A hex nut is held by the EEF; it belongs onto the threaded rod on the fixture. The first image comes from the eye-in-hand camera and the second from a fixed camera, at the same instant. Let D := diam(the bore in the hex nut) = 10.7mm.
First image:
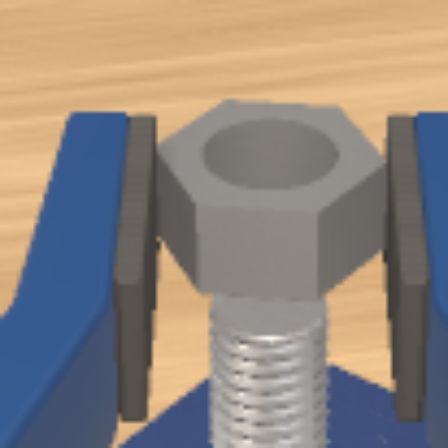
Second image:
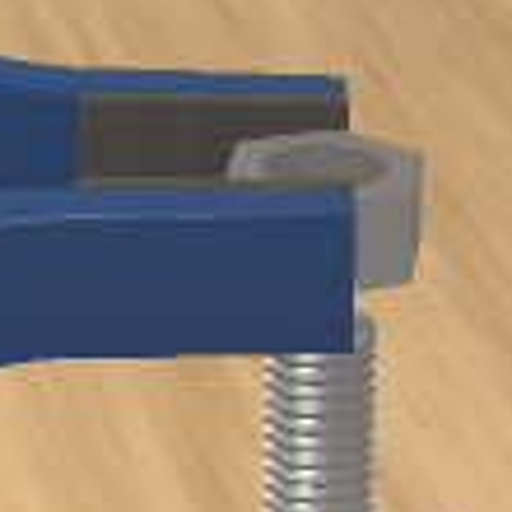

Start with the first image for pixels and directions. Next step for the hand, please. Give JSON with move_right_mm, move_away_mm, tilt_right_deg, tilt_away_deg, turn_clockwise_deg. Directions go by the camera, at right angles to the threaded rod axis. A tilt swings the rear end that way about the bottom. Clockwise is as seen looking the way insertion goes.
{"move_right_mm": -0.1, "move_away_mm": -0.1, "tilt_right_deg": 0, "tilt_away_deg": 0, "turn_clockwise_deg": 0}
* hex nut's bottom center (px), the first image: (270, 243)
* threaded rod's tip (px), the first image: (269, 303)
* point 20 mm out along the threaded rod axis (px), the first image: (268, 93)
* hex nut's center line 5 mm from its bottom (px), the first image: (270, 191)
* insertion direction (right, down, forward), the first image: [0.00, 0.87, 0.49]
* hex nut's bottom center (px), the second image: (322, 259)
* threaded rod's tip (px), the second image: (321, 323)
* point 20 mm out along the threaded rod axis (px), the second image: (324, 104)
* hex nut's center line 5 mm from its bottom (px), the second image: (323, 205)
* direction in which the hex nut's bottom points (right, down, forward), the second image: [-0.04, 0.90, 0.44]
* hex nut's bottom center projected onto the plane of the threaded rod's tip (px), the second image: (321, 323)
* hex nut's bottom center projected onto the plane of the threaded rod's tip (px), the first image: (270, 303)
